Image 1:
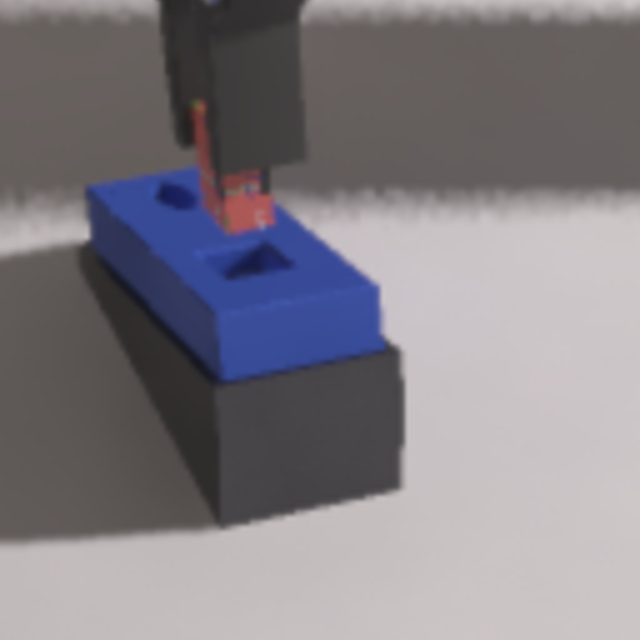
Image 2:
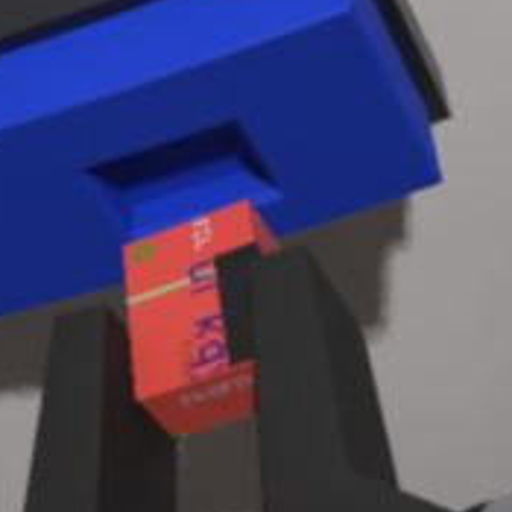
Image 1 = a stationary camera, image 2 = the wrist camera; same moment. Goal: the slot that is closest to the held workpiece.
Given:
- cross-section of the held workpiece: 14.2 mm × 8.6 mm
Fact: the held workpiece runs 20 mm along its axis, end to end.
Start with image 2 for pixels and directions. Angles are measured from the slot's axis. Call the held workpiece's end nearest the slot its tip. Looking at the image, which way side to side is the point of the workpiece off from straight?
Left
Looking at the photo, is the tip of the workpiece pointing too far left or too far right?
It's pointing too far left.
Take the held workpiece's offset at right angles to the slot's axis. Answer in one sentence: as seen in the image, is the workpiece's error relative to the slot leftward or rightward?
Its error is rightward.
